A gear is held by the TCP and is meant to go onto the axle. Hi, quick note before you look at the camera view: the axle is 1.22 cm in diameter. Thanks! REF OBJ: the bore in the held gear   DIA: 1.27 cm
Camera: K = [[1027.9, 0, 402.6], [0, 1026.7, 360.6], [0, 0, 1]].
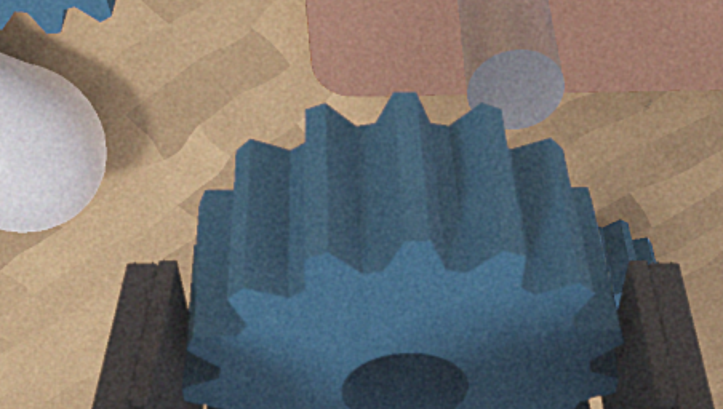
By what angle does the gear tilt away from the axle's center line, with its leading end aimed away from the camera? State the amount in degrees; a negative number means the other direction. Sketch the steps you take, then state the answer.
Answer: If it were straight, the gear would be seen about 46° from end-on
It's seen about 48° from end-on
Its rear end leans 48 - 46 = 2° away from the camera, so its leading end points towards the camera
So: -2
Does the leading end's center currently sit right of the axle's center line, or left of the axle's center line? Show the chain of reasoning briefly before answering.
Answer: Leading end at (395, 249), axle at (515, 91)
Gap along the axis ≈ 26.1 mm
Pushed straight on, it lands at (391, 100)
Its miss has a component of 124.7 px left
Scale that way ≈ 8.0 px/mm
Offset = 124.7 / 8.0 = 15.6 mm
So: left
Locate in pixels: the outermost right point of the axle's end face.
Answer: (564, 85)
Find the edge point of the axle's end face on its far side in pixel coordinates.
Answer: (516, 129)
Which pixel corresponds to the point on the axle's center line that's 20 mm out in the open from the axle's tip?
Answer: (531, 201)
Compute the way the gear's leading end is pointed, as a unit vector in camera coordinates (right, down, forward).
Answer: [-0.06, -0.81, 0.58]
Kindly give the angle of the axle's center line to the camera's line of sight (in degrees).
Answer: 38°
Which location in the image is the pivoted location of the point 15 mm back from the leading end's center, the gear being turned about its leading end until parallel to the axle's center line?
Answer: (398, 356)
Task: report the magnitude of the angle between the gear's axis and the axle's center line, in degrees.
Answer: 3°
